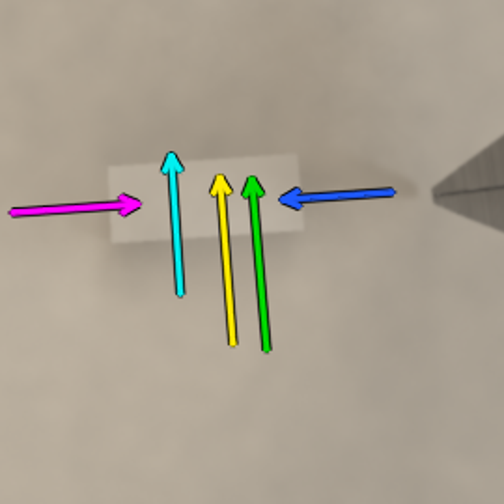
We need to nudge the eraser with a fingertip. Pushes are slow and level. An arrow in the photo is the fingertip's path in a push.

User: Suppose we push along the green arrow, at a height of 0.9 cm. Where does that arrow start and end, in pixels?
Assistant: From (266, 349) to (251, 179)

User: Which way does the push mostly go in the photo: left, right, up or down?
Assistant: up

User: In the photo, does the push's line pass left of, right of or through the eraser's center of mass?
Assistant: Right of it

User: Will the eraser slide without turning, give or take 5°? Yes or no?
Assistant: No
